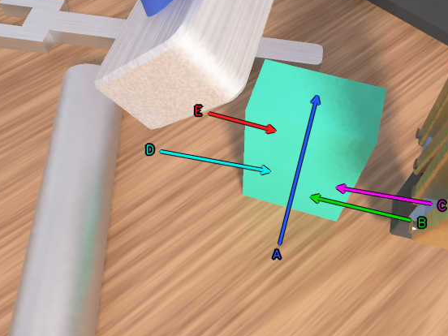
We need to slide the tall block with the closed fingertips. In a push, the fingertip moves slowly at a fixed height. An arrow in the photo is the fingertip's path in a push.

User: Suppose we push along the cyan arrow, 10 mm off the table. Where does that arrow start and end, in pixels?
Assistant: From (161, 151) to (268, 171)

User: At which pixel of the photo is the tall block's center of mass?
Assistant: (304, 149)

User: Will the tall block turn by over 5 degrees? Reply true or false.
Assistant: false
